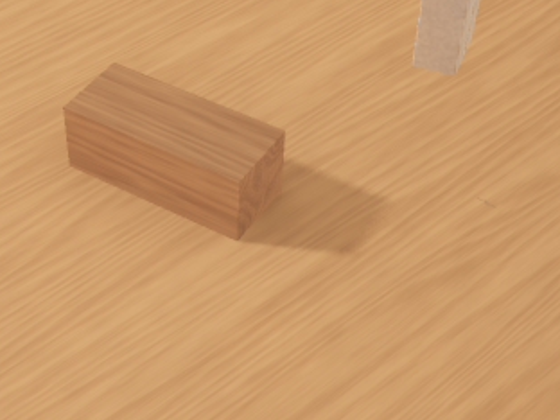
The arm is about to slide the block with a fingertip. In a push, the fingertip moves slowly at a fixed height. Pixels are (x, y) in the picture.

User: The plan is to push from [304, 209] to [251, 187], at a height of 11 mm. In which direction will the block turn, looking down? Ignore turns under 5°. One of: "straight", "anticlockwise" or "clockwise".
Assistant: straight
